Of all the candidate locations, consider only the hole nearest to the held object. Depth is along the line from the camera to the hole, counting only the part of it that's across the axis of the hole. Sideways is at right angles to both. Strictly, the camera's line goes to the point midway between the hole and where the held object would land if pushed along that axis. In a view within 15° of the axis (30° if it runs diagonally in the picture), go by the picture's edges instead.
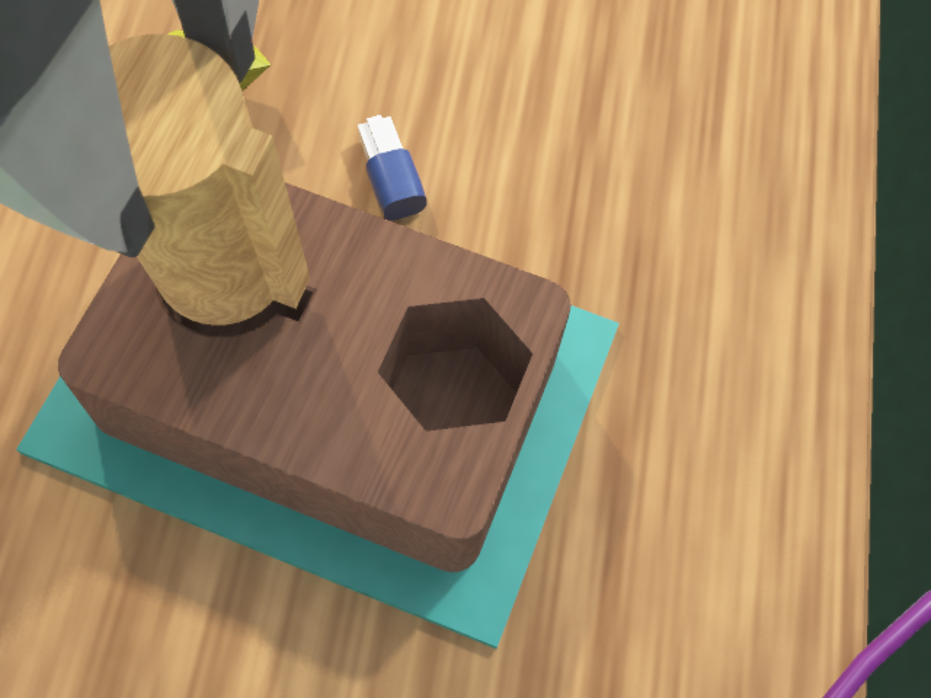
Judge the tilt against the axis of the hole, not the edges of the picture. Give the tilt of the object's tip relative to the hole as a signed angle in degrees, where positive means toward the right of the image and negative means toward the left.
+3°

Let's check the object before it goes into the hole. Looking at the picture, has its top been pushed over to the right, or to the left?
Left

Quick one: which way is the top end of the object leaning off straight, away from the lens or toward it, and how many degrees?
Toward the lens, 6°

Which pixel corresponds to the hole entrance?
(225, 274)

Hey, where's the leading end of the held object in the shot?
(221, 261)

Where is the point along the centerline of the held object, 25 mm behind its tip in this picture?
(204, 225)

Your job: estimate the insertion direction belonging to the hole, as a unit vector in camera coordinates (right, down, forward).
[-0.05, 0.41, 0.91]

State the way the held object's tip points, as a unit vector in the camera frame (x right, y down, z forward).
[-0.04, 0.29, 0.96]

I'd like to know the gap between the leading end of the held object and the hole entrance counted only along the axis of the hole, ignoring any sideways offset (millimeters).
8.2 mm

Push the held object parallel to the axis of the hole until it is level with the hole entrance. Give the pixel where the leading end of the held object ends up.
(225, 274)

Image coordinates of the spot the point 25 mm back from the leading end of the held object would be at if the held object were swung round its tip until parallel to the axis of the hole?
(206, 214)
